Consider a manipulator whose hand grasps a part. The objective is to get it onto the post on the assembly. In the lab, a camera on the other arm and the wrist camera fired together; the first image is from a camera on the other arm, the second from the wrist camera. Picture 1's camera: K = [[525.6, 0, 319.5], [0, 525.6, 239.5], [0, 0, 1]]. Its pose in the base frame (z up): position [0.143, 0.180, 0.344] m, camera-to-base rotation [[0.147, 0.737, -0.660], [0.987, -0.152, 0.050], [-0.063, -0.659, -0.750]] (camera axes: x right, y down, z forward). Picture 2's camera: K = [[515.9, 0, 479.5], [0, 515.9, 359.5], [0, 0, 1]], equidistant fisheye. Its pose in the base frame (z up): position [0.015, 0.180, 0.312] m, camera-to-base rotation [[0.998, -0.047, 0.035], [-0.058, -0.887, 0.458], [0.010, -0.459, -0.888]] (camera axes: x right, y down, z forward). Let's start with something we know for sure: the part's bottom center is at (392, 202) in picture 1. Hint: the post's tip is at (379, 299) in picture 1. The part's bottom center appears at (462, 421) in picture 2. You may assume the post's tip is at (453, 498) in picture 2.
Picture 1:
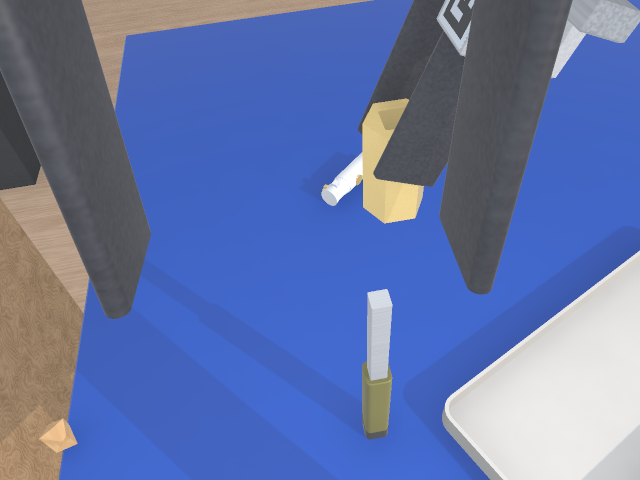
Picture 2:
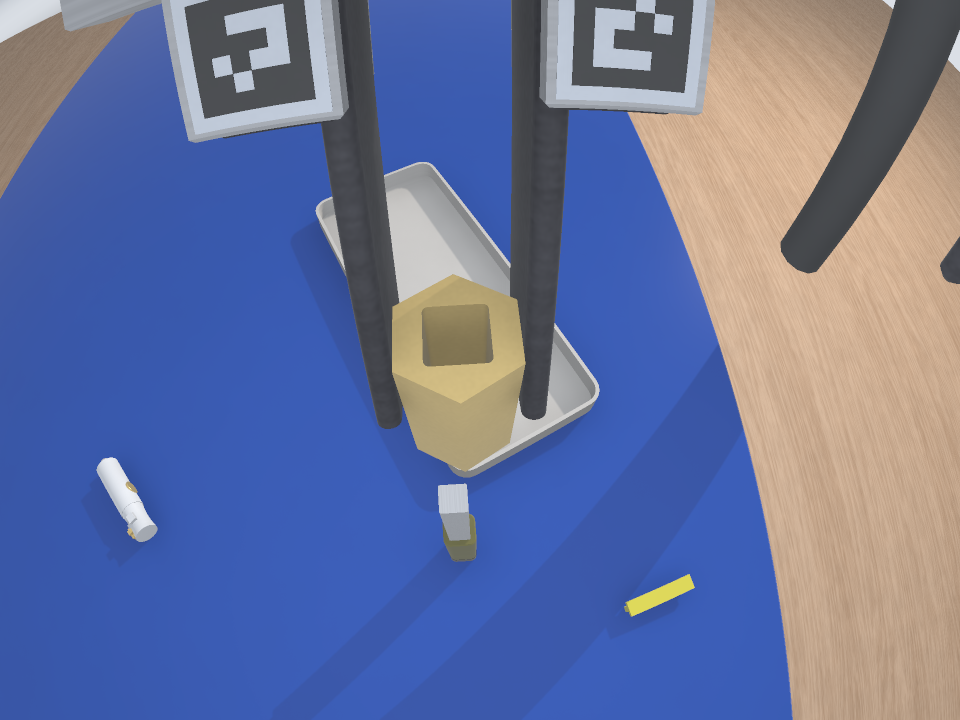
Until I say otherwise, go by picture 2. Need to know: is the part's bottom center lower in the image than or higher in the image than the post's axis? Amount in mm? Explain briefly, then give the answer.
Bottom at (462, 421), post at (453, 498)
Gap along the axis ≈ 64.8 mm
Pushed straight on, it lands at (466, 491)
Its miss has a component of 7.3 px toward the top of the picture
Scale that way ≈ 2.99 px/mm
Offset = 7.3 / 2.99 = 2.4 mm
Answer: 2.4 mm higher

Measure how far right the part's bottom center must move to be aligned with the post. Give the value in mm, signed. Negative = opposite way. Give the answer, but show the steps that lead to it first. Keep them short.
Bottom at (462, 421), post at (453, 498)
Gap along the axis ≈ 64.8 mm
Pushed straight on, it lands at (466, 491)
Its miss has a component of 13.5 px right
Scale that way ≈ 3.1 px/mm
Offset = 13.5 / 3.1 = 4.4 mm
Answer: -4.4

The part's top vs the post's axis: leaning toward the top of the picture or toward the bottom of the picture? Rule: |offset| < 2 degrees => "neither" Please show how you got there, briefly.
Bottom at (462, 421)
30 mm back along its center line: (457, 353)
If it were straight, that would be at (457, 353)
The difference has a component of 0.0 px toward the bottom of the picture
At about 5.77 px/mm, that's 0.0 / 5.77 = 0.0 mm
Its top leans asin(0.0 / 30) = 0° that way
Answer: neither
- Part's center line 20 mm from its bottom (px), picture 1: (395, 158)
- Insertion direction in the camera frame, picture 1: [0.06, 0.66, 0.75]
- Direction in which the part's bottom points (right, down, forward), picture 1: [0.06, 0.66, 0.75]
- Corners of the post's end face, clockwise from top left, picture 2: (437, 485), (466, 483), (468, 511), (439, 513)
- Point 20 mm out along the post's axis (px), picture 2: (450, 484)
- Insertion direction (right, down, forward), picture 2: [-0.01, 0.46, 0.89]
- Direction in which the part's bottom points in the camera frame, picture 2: [-0.01, 0.46, 0.89]
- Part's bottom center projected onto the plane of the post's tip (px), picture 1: (386, 306)

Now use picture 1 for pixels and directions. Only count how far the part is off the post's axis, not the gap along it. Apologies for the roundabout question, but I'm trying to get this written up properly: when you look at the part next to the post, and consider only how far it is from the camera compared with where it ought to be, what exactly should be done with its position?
Move it farther from the camera

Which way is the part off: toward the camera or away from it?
Toward the camera, 3.7 mm.
